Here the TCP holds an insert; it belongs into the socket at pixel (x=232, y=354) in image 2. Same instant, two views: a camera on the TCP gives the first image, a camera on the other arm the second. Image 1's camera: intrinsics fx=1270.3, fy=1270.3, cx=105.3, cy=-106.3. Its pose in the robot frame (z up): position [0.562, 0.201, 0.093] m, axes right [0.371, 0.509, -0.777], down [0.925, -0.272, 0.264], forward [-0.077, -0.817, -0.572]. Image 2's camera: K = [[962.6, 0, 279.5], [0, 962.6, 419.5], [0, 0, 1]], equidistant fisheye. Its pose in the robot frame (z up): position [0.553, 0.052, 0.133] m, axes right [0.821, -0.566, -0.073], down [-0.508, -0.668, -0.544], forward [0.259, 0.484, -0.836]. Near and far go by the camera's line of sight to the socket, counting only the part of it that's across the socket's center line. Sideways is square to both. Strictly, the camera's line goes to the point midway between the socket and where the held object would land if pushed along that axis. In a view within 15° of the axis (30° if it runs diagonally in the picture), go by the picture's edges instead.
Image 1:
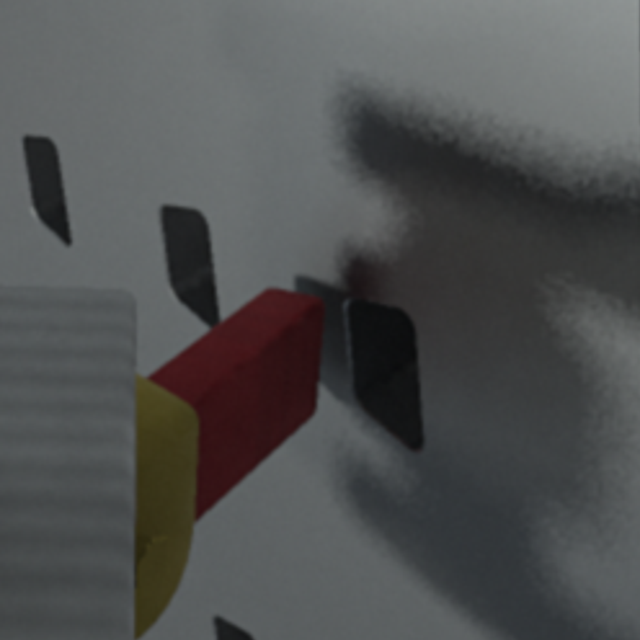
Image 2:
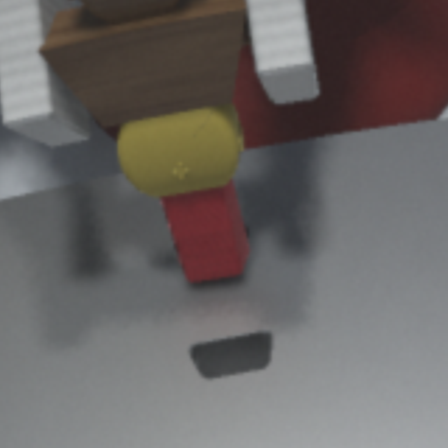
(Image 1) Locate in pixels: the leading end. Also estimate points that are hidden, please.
[293, 343]

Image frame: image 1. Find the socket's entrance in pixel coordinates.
[188, 263]

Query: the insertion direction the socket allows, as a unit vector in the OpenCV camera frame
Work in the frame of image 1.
[0.78, -0.26, 0.57]

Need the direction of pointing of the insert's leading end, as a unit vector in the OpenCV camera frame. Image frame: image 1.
[0.67, -0.22, 0.71]

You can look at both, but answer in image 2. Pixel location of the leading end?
[215, 267]

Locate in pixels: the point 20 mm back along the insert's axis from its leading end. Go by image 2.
[178, 137]

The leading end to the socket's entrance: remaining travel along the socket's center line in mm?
2.0 mm

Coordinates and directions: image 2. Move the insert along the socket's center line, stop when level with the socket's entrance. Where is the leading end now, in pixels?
[217, 277]

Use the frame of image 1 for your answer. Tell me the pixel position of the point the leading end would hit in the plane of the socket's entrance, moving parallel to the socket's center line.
[313, 329]

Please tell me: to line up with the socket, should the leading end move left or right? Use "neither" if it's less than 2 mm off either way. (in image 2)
neither

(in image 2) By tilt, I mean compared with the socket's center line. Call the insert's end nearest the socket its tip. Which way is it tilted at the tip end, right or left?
right

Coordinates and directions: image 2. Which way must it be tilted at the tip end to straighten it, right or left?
left

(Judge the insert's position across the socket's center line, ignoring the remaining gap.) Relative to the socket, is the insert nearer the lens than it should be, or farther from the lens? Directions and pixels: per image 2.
Farther

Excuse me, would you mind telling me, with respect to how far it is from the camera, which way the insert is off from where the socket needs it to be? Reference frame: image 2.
Too far from the camera

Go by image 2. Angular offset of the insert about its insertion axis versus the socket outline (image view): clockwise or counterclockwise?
clockwise

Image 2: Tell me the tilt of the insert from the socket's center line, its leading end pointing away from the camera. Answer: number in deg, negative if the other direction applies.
-9

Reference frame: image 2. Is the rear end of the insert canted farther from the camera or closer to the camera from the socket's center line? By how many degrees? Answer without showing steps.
9° farther
